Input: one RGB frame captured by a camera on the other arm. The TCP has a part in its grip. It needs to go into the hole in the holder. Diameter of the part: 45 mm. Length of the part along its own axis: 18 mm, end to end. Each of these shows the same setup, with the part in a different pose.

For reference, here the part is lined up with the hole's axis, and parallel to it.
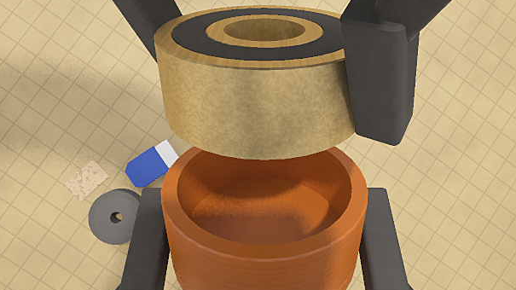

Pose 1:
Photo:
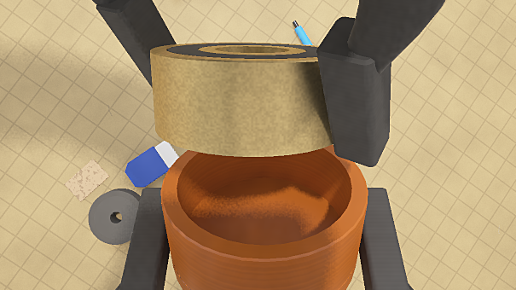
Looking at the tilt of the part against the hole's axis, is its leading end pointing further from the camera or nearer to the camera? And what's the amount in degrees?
13.6° nearer
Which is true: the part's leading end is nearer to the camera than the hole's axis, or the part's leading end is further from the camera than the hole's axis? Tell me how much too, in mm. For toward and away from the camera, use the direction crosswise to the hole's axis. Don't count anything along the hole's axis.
0.7 mm further
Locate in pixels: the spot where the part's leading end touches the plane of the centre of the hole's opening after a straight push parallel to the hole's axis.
x=252, y=176

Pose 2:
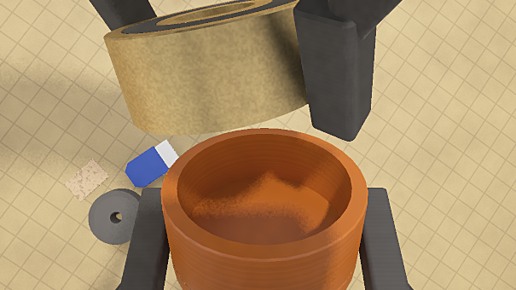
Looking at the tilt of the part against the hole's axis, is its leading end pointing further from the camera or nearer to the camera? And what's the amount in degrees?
7.5° nearer
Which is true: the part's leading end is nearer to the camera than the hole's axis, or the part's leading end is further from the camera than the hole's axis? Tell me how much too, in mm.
0.7 mm nearer
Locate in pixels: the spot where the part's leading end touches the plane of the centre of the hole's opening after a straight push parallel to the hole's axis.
x=236, y=180

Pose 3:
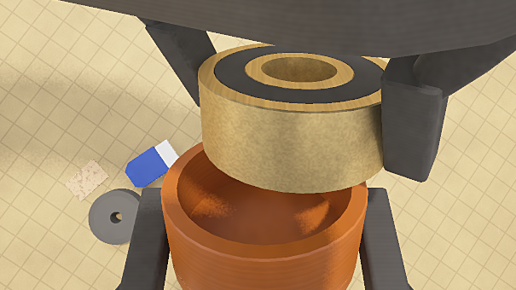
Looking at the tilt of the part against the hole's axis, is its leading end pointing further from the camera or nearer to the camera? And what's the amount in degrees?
2.3° nearer
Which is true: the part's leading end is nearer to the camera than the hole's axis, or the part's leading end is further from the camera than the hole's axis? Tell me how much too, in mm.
1.1 mm further
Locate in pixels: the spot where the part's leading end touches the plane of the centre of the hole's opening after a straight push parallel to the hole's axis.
x=292, y=176

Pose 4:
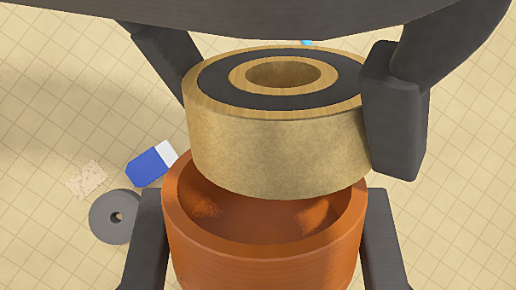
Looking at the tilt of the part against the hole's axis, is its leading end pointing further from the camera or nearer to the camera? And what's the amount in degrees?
1.5° nearer
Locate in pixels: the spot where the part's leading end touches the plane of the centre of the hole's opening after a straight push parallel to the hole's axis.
x=282, y=178

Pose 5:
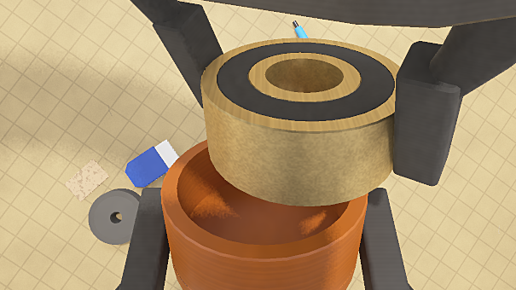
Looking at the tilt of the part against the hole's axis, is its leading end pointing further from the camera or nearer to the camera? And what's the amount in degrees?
3.5° further
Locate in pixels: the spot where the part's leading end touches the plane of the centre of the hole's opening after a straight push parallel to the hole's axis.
x=298, y=179

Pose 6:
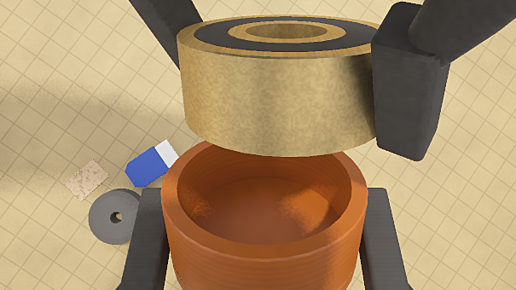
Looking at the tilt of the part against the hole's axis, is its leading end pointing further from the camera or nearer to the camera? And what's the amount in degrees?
5.4° nearer
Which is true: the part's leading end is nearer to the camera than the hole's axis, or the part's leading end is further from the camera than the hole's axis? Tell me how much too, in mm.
2.0 mm nearer
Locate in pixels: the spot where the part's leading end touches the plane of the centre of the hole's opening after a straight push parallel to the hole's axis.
x=282, y=183

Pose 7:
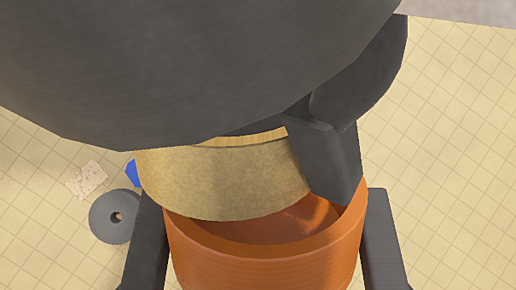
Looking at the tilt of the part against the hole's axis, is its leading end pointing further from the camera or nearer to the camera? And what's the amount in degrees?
0.0°
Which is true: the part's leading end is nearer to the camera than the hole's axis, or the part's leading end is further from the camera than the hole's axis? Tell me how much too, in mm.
0.6 mm nearer
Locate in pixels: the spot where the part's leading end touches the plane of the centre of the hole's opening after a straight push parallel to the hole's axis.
x=232, y=180
